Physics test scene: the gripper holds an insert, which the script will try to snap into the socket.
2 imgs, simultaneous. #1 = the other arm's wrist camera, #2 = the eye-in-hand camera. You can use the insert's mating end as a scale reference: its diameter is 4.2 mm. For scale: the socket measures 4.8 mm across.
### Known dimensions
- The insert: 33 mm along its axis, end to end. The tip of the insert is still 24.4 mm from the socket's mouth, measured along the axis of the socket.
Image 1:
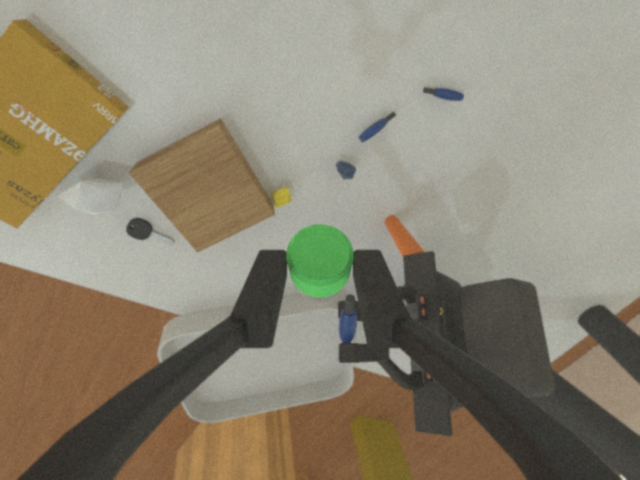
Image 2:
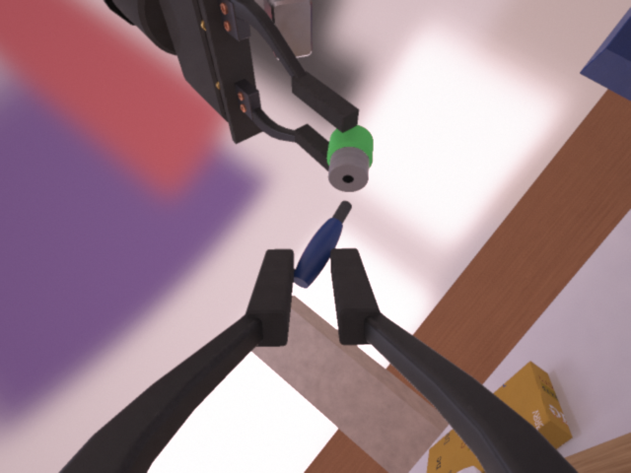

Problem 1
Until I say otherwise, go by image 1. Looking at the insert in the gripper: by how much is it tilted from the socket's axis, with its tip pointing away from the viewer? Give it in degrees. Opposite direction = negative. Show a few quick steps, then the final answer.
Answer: Tip at [350, 298]
30 mm back along its center line: [346, 335]
If it were straight, that would be at [345, 315]
The difference has a component of 21.3 px toward the viewer
At about 2.09 px/mm, that's 21.3 / 2.09 = 10.2 mm
Its rear end leans asin(10.2 / 30) = 20° that way, so its tip points away from the viewer
So: 20

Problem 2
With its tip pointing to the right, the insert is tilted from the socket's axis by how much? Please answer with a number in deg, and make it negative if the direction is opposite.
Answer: -3

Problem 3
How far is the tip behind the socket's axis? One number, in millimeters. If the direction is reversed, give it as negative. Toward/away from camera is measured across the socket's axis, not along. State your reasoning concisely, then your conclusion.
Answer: Image 1: tip at [350, 298], socket at [320, 279]
Image 2: tip at [346, 204], socket at [348, 179]
Let g be the gap along the axis, d the offset away from image 1's camera, and s the offset to the right in image 1
s ≈ 12.4 mm
In image 1 it looks 7.7 mm out along the axis: 0.32 g - 0.94 d + 0.15 s = 7.7
In image 2 it looks 8.6 mm out along the axis: 0.71 g - 0.1 d - 0.69 s = 8.6
Solving: g = 24.5 mm, d = 2.1 mm
So: 2.1

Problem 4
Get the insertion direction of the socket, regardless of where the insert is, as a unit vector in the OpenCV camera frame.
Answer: [0.00, -0.43, -0.90]

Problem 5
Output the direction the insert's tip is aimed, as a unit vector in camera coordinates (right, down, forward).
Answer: [0.00, -0.71, -0.70]

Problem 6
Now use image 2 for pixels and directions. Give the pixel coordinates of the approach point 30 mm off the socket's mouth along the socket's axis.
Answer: [342, 239]

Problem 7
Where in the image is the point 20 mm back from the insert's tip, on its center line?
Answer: [320, 248]

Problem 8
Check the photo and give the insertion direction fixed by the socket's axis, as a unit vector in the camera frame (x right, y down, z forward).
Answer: [0.12, -0.81, 0.57]

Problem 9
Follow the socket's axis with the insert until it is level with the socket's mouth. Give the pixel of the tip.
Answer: [351, 155]

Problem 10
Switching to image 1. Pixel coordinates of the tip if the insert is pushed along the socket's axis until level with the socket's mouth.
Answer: [355, 278]

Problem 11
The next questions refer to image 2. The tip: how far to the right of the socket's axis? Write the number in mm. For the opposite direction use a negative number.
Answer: 0.4

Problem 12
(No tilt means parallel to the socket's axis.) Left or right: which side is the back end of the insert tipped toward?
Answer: Left

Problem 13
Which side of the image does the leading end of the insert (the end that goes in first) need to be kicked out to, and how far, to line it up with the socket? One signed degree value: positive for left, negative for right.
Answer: 20°
